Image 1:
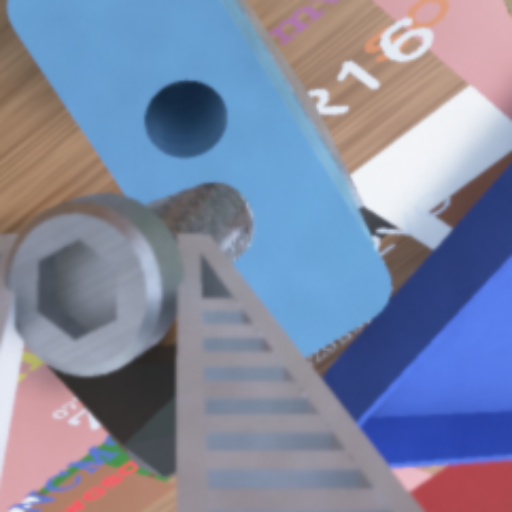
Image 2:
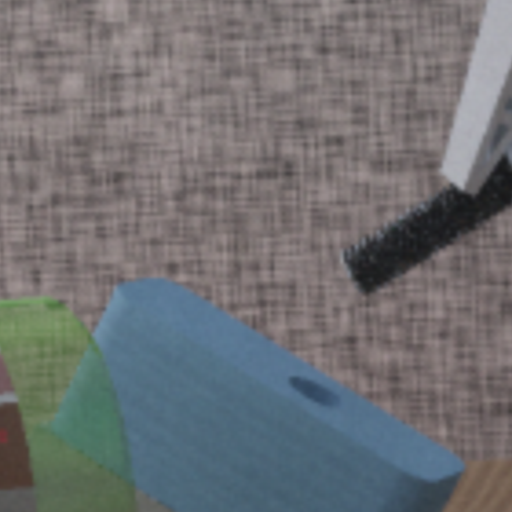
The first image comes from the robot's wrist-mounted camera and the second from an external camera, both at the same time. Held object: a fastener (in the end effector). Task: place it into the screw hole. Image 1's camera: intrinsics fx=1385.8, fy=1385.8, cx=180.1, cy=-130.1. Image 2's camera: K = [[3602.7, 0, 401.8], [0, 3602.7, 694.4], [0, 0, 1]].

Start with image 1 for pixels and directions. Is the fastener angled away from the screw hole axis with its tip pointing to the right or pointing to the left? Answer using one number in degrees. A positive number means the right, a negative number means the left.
19

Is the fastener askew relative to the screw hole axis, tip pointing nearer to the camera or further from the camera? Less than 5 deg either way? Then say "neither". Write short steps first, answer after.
Tip at [216, 222]
30 mm back along its center line: [127, 265]
If it were straight, that would be at [253, 366]
The difference has a component of 107.5 px nearer to the camera
At about 9.02 px/mm, that's 107.5 / 9.02 = 11.9 mm
Its back end leans asin(11.9 / 30) = 23° that way, so its tip points further from the camera
Answer: Further

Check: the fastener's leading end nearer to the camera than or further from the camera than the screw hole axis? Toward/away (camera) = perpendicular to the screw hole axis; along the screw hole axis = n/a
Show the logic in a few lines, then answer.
Image 1: tip at [216, 222], screw hole at [186, 119]
Image 2: tip at [353, 275], screw hole at [317, 393]
Let g be the gap along the axis, d the offset away from image 1's camera, and s the offset to the right in image 1
s ≈ 0.4 mm
In image 1 it looks 12.7 mm out along the axis: 0.41 g + 0.91 d = 12.7
In image 2 it looks 21.5 mm out along the axis: 0.96 g + 0.16 d - 0.23 s = 21.5
Solving: g = 21.8 mm, d = 4.1 mm
Answer: Further
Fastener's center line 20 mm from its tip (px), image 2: [447, 216]
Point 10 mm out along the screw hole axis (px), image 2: [341, 345]
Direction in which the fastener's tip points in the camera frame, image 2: [-0.84, 0.50, 0.22]
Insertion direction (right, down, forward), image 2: [-0.44, 0.83, 0.34]
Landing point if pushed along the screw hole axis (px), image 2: [300, 381]
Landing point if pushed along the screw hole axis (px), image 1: [196, 145]
